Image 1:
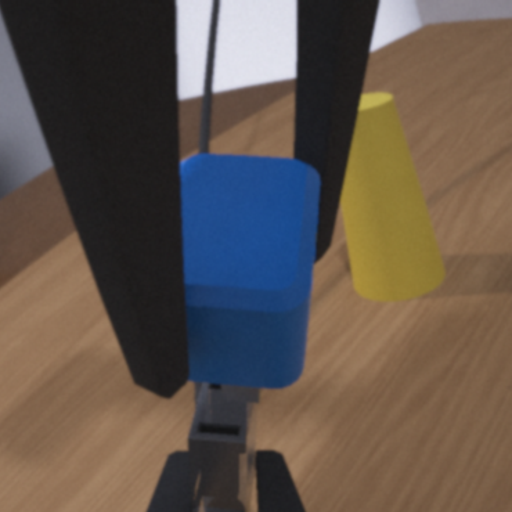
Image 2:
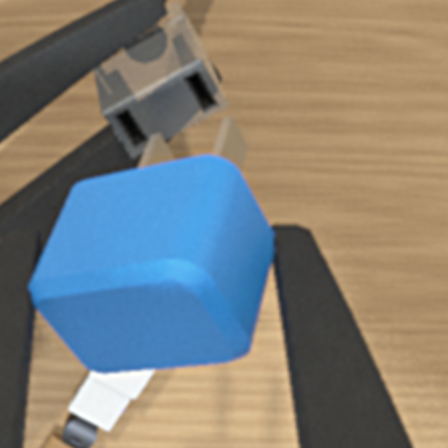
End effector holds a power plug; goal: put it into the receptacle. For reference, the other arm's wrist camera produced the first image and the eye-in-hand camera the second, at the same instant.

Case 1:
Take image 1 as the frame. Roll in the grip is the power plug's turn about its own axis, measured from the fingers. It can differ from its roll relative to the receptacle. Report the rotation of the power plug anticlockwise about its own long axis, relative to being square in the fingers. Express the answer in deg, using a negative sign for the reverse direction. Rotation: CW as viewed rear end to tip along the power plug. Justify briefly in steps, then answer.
Across its tip, its midline runs from x=228, y=365 to x=264, y=368
Square in the fingers, that would run from x=231, y=358 to x=261, y=375
So it's rolled about 27° anticlockwise
Answer: +27
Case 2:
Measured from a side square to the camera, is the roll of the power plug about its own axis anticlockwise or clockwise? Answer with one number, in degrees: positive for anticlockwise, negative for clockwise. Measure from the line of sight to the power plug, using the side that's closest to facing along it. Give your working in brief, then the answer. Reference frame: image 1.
Across its tip, its midline runs from x=228, y=365 to x=264, y=368
Square to the camera, that would run from x=228, y=368 to x=264, y=365
So it's rolled about 11° clockwise
Answer: -11
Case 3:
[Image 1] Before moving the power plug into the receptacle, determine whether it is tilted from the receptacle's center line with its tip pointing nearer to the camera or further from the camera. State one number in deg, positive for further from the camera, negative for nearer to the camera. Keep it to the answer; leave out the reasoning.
+25
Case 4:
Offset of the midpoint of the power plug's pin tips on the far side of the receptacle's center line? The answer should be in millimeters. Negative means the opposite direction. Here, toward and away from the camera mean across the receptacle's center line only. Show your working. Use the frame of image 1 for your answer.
Image 1: tip at x=246, y=367, receptacle at x=224, y=406
Image 2: tip at x=200, y=139, receptacle at x=166, y=110
Let g be the gap along the axis, d the offset away from image 1's camera, and s the offset to the right in image 1
s ≈ 4.0 mm
In image 1 it looks 6.9 mm out along the axis: 0.79 g + 0.61 d - 0.01 s = 6.9
In image 2 it looks 3.8 mm across the axis (right is positive): 0.94 d + 0.35 s = 3.8
Solving: g = 6.8 mm, d = 2.6 mm
Answer: +2.6
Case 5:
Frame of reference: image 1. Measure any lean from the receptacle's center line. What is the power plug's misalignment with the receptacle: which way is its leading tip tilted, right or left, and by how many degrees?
Right, 3 degrees
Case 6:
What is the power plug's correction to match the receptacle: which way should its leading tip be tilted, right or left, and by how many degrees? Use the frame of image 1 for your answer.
Left, 3 degrees
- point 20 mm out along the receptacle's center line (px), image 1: x=223, y=308
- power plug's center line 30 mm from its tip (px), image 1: x=238, y=256
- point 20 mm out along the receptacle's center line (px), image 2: x=185, y=175
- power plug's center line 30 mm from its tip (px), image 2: x=150, y=283
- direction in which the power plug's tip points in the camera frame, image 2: [0.24, -0.77, 0.60]
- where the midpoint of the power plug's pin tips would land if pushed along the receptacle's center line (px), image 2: x=192, y=118
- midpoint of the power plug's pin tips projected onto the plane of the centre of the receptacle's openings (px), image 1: x=246, y=397
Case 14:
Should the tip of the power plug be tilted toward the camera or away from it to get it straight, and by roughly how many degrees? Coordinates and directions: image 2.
Away from the camera, 6°
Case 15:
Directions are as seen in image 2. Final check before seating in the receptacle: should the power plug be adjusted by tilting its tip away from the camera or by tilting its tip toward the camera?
It should be adjusted by tilting its tip 6° away from the camera.
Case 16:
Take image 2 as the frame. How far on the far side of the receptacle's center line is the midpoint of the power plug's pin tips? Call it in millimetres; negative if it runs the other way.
+2.9
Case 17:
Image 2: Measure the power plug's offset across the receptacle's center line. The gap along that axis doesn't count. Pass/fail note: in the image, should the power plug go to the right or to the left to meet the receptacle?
To the left
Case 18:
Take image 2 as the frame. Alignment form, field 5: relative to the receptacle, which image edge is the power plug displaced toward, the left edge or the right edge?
Right edge
